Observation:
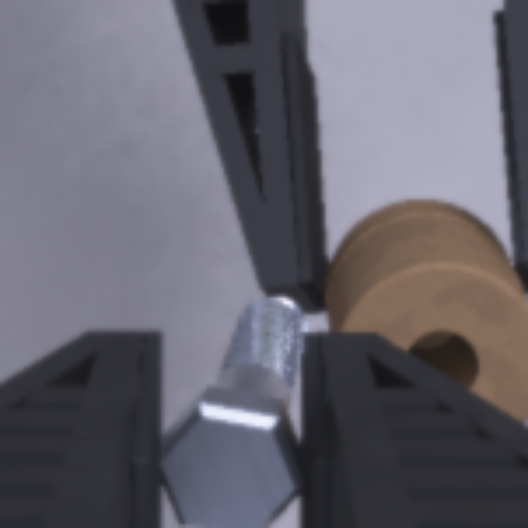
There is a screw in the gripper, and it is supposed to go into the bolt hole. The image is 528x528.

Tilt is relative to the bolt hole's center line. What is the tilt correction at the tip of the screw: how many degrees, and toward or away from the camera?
2° away from the camera
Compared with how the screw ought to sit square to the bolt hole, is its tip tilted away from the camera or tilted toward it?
Toward it
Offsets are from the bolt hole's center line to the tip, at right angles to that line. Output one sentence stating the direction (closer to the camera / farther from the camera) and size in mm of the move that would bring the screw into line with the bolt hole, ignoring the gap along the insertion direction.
Move it 11.2 mm farther from the camera.
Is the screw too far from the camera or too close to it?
Too close to the camera, by 11.2 mm.
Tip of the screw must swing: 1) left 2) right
1
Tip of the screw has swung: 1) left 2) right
2
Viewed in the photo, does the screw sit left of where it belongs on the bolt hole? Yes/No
Yes
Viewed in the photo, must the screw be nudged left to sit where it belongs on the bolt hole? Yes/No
No
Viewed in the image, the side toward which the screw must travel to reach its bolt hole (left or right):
Right
